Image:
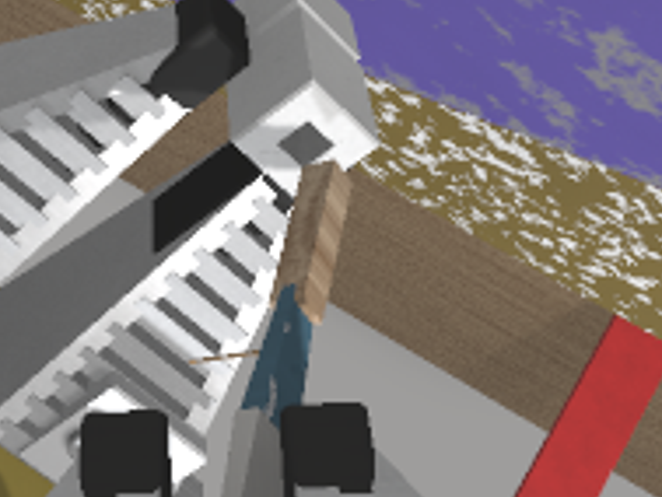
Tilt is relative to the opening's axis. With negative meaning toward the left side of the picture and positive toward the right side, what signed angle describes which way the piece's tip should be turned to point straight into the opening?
-17°
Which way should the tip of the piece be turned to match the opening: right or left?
Left
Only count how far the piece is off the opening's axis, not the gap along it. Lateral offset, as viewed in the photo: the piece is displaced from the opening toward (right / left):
Right
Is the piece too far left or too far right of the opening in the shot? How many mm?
Right, 1.7 mm
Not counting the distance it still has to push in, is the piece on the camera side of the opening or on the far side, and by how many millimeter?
On the far side, 1.7 mm.
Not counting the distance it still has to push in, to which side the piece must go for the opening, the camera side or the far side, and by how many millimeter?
To the camera side, 1.7 mm.
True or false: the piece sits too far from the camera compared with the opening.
True
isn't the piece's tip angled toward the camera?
yes
